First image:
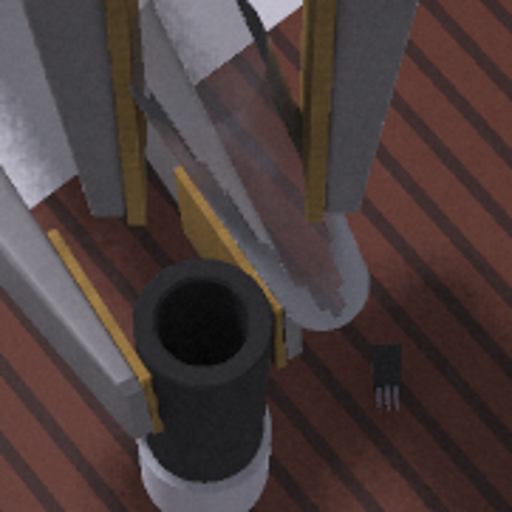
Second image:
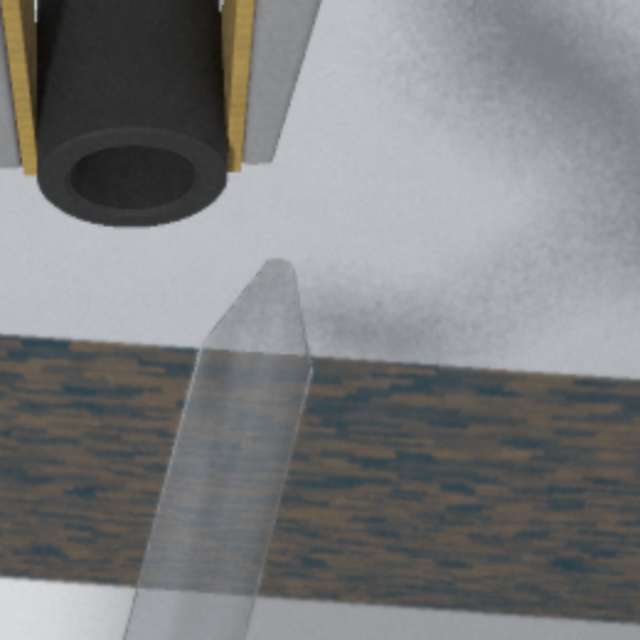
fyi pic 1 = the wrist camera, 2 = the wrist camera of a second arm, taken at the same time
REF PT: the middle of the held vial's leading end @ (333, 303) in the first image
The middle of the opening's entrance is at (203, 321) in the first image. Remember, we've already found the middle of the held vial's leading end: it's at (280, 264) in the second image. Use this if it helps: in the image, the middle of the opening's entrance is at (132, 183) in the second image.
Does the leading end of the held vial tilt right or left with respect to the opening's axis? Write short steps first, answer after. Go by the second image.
Leading end at (280, 264)
30 mm back along its center line: (222, 492)
If it were straight, that would be at (292, 495)
The difference has a component of 70.3 px left
At about 8.39 px/mm, that's 70.3 / 8.39 = 8.4 mm
Its tail end leans asin(8.4 / 30) = 16° that way, so its leading end points right
Answer: right
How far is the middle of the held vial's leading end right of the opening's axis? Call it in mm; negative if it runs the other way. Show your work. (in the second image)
Leading end at (280, 264), opening at (132, 183)
Gap along the axis ≈ 6.1 mm
Pushed straight in, it lands at (278, 220)
Its miss has a component of 143.7 px right
Scale that way ≈ 8.23 px/mm
Offset = 143.7 / 8.23 = 17.5 mm
Answer: 17.5
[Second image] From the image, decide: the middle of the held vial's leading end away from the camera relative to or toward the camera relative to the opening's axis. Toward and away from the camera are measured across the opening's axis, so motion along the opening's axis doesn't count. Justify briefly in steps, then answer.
The second image: leading end at (280, 264), opening at (132, 183)
The first image: leading end at (333, 303), opening at (203, 321)
Let g be the gap along the axis, d the offset away from the second image's camera, and s the offset to the right in the second image
s ≈ 17.5 mm
In the second image it looks 10.1 mm out along the axis: 0.87 g + 0.5 d - 0.03 s = 10.1
In the first image it looks 2.8 mm out along the axis: 0.41 g - 0.77 d + 0.49 s = 2.8
Solving: g = 6.1 mm, d = 10.7 mm
Answer: away
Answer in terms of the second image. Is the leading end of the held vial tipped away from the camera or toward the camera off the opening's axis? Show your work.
If it were straight, the held vial would be seen about 63° from end-on
It's seen about 67° from end-on
Its tail end leans 67 - 63 = 4° away from the camera, so its leading end points toward the camera
Answer: toward
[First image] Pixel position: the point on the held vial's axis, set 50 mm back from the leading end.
(282, 213)
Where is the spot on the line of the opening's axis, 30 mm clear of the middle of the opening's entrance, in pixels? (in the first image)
(201, 233)
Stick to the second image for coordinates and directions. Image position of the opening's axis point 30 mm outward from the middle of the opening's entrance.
(138, 421)
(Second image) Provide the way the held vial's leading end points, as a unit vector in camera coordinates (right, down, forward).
[0.25, -0.95, 0.18]
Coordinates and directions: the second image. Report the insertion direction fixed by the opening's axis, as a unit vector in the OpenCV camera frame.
[-0.03, -0.97, 0.25]
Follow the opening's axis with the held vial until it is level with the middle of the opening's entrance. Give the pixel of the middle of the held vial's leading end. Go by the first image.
(330, 319)
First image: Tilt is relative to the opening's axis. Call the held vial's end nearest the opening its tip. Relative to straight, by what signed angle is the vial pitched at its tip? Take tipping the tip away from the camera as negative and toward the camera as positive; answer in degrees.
-13°
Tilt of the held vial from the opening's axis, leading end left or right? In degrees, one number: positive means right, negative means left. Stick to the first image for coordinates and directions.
11
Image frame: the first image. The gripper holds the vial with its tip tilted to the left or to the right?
The tip is tilted to the right.
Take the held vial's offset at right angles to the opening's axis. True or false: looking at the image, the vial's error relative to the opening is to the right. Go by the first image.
True
